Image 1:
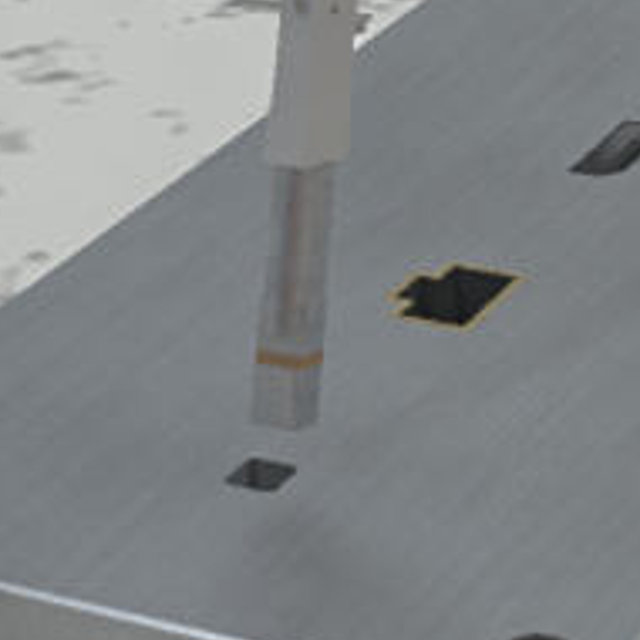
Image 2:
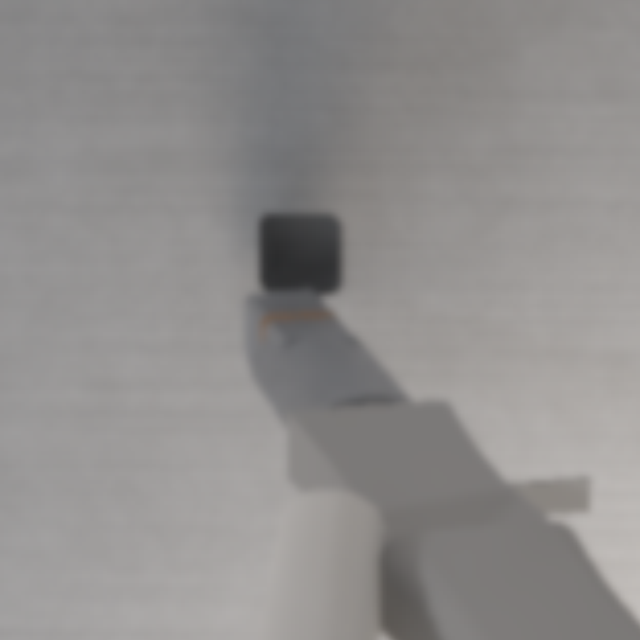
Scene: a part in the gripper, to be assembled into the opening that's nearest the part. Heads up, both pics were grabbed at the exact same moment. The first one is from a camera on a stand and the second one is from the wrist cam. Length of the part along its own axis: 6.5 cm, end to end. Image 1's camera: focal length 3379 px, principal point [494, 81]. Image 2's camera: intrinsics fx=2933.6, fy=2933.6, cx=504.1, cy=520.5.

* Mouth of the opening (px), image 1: [261, 475]
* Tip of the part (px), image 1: [283, 423]
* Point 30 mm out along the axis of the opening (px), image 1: [242, 162]
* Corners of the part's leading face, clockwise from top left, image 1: [247, 423], [273, 414], [319, 423], [294, 432]
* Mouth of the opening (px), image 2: [300, 254]
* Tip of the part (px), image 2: [281, 327]
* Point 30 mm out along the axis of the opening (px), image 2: [256, 393]
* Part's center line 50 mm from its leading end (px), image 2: [502, 611]
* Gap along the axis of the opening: 6.1 mm
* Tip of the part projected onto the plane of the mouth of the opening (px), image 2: [289, 301]
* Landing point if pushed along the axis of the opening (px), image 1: [287, 485]
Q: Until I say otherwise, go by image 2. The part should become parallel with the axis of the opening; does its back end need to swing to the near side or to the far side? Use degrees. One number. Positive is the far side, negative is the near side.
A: 5
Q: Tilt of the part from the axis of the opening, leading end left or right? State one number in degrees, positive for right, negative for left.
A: -15
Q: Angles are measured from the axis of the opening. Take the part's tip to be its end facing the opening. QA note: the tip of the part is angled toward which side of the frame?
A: Left
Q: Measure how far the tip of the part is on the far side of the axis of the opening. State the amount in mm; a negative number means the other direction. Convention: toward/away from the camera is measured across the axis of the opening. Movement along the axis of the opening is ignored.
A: 3.1
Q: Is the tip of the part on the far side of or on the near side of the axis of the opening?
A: Far side
